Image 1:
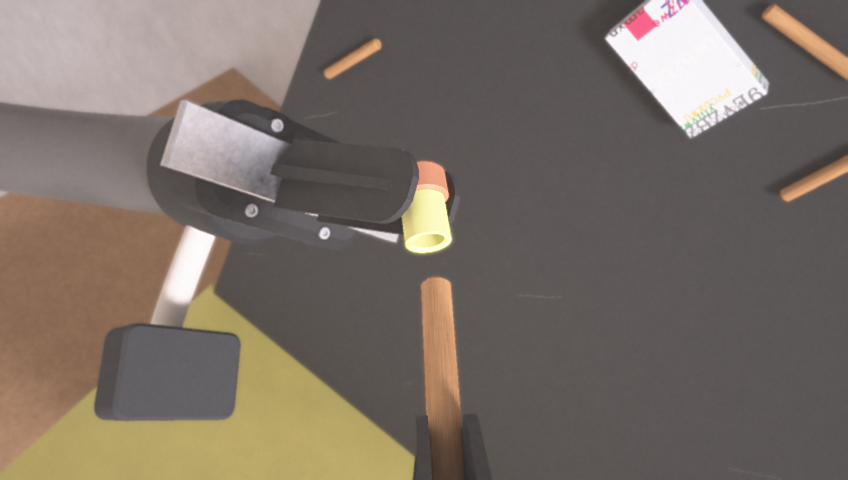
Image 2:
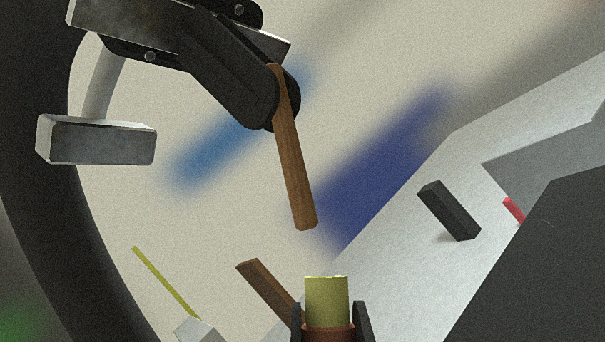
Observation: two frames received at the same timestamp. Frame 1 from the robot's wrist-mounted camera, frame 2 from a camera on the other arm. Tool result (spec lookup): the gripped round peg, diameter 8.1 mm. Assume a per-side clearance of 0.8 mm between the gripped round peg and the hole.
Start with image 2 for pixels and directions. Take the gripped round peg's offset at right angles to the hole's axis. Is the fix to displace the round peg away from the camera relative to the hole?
No
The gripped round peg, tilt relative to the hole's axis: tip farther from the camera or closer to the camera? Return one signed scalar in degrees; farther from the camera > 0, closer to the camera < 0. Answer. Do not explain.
-3
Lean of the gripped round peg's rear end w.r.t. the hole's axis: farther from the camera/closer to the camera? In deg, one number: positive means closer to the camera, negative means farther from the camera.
-3
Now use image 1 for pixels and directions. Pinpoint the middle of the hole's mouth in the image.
(428, 242)
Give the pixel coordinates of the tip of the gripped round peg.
(435, 281)
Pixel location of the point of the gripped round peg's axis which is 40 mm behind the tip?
(444, 427)
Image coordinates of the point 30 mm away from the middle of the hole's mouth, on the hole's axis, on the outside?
(443, 340)
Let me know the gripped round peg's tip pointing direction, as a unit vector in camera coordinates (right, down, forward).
[-0.04, -0.80, 0.59]
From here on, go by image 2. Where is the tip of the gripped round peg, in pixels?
(307, 228)
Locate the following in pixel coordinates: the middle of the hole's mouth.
(325, 276)
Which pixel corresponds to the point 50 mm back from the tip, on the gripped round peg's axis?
(277, 96)
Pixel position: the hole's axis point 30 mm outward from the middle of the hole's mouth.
(322, 183)
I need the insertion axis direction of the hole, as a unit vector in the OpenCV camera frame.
[0.03, 0.98, -0.21]
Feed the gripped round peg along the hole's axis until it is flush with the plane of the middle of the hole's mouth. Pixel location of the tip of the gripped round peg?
(309, 276)
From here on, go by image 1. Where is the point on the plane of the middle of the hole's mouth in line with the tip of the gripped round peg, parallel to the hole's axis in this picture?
(427, 231)
